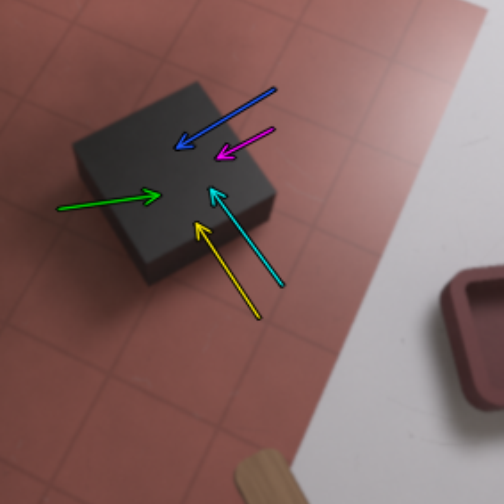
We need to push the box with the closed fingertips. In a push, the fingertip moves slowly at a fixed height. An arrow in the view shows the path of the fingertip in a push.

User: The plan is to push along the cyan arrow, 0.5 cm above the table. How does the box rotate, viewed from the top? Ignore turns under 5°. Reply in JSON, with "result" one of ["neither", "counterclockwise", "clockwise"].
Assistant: {"result": "counterclockwise"}
